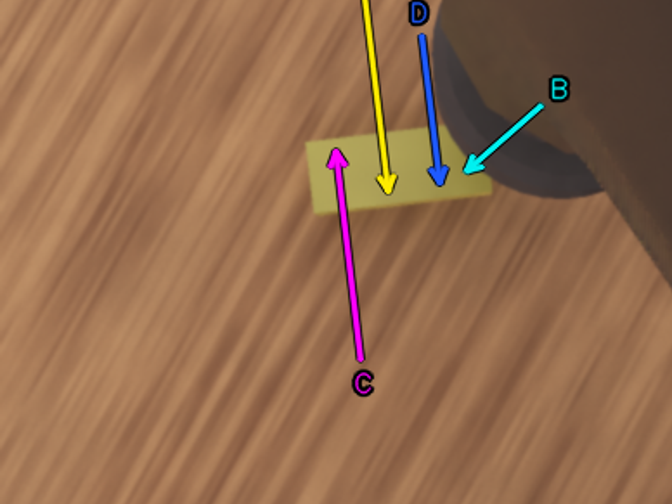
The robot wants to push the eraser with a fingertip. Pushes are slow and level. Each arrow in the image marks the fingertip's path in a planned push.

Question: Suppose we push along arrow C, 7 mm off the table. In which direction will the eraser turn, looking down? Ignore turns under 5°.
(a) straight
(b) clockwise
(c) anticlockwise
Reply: b
